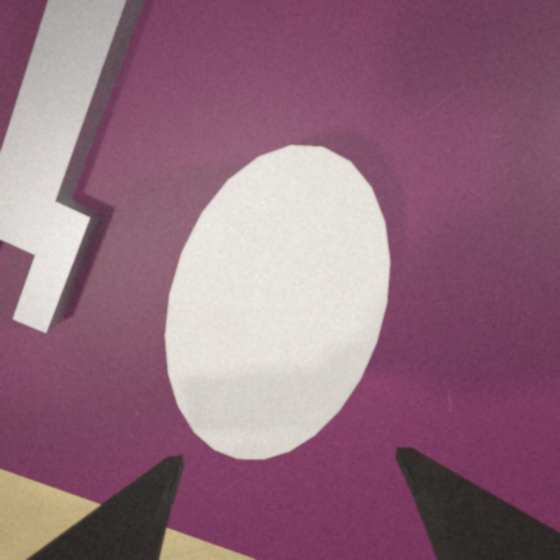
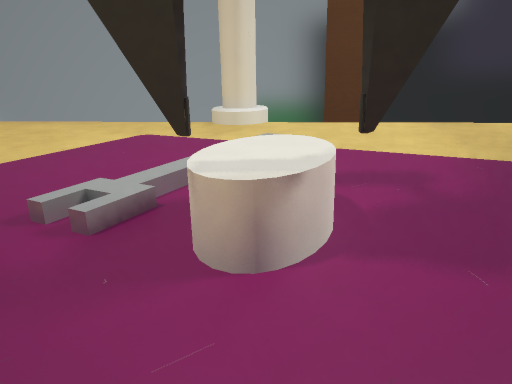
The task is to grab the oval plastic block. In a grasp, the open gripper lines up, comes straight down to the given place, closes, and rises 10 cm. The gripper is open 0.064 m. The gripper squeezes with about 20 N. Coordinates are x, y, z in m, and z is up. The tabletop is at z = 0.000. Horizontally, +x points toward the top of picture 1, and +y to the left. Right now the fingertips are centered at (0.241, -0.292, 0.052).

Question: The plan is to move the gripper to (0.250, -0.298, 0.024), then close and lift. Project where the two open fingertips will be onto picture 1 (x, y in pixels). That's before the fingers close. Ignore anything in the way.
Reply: (215, 386) and (389, 380)

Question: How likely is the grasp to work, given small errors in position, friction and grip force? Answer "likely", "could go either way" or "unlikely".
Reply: unlikely
